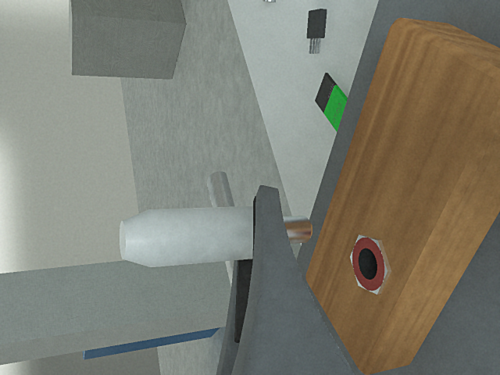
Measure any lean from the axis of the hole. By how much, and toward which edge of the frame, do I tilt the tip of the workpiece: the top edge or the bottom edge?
2° toward the top edge

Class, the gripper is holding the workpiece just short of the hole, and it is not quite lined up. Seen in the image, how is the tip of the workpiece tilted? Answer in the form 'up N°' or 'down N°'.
down 2°

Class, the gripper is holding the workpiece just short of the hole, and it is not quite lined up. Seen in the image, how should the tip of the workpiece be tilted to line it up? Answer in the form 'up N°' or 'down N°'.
up 2°

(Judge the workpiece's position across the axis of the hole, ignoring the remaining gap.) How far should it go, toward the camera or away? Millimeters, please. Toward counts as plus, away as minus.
+17.0 mm

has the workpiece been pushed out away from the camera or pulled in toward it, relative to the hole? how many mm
pushed out away from the camera, 17.0 mm

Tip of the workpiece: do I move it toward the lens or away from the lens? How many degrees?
Toward the lens, 2°

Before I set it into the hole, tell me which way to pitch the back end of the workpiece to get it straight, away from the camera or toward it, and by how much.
Away from the camera by 2°

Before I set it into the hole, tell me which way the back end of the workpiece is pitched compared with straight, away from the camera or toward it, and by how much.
Toward the camera by 2°

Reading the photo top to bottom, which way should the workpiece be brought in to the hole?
Toward the bottom

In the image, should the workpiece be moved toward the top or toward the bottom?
Bottom
